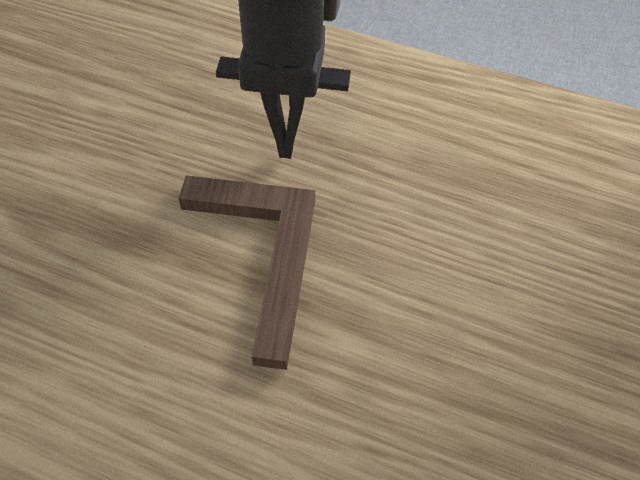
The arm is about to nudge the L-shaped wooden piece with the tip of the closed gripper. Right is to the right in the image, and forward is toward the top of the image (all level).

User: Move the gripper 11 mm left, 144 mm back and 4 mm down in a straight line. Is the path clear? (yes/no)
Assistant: no
